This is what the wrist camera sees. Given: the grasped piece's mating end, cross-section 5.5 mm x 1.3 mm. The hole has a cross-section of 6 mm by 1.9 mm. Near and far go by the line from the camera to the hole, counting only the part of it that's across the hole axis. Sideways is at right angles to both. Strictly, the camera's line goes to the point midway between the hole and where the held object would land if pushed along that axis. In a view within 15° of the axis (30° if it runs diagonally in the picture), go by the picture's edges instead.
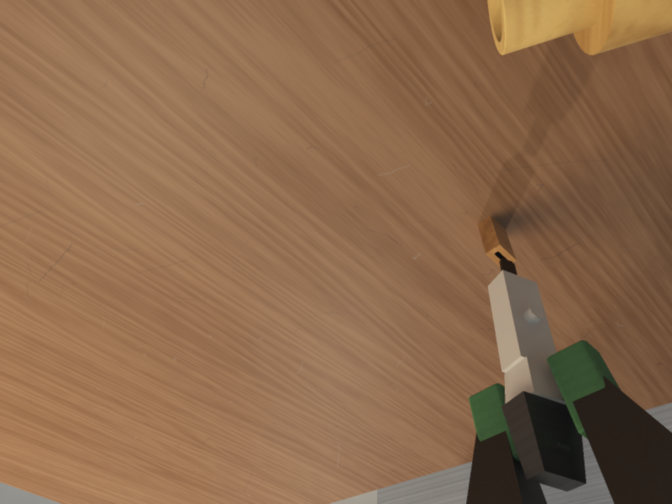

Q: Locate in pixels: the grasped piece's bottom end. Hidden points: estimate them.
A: (506,260)
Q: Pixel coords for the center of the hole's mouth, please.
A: (501,257)
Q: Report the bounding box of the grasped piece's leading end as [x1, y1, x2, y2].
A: [500, 257, 512, 263]
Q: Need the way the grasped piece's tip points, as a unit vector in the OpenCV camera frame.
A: [0.14, -0.68, 0.72]
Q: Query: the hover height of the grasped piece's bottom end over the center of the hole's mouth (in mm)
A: 2.9
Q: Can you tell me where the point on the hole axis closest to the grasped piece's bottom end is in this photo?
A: (502,262)
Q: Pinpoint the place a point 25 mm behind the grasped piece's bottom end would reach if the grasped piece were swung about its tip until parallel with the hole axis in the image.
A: (523,312)
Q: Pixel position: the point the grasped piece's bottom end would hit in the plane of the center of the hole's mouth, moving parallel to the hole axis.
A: (504,255)
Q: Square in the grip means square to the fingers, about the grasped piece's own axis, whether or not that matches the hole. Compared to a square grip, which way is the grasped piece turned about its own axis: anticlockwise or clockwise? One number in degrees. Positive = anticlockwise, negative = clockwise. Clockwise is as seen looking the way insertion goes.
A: 22
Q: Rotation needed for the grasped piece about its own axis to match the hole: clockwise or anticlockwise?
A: Clockwise
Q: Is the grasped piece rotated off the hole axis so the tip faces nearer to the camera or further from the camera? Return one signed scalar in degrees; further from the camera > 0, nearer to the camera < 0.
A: -1
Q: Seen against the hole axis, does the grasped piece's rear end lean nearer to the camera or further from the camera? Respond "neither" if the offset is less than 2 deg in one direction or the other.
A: neither
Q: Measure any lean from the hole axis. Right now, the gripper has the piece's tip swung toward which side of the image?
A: Right
